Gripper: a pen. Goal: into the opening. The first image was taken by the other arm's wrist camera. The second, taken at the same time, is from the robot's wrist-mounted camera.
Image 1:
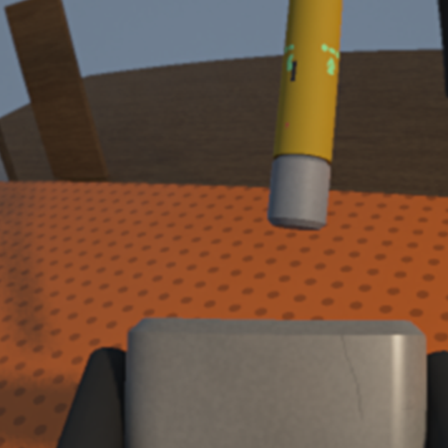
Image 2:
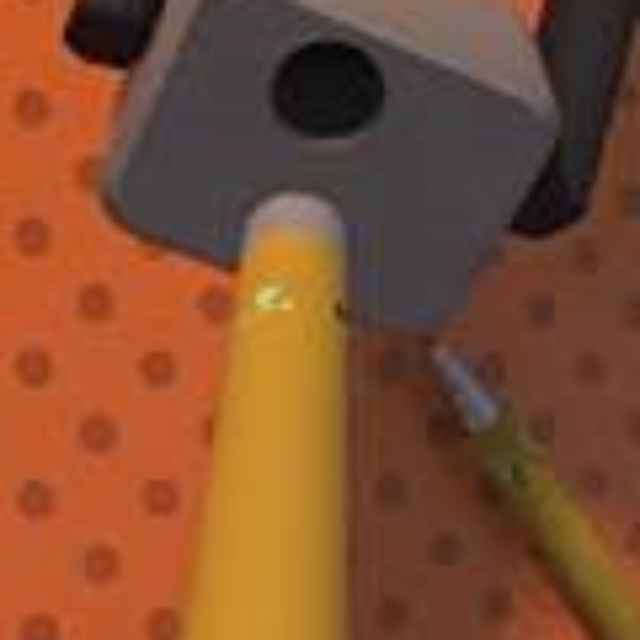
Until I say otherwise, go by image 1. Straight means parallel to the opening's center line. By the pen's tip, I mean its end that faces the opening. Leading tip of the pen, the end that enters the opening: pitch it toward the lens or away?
Toward the lens
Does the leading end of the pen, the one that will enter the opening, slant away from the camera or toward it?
away
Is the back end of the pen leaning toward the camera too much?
Yes
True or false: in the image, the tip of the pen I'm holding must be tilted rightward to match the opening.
True
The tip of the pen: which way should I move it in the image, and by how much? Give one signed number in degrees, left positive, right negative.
-5°
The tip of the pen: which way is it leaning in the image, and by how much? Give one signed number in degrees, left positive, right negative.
5°
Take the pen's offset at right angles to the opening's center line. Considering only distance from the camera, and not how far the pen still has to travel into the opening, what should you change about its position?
Move it closer to the camera
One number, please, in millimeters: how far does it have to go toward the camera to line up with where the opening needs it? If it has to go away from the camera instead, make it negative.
+8.9 mm
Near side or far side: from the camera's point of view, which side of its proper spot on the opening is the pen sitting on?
Far side
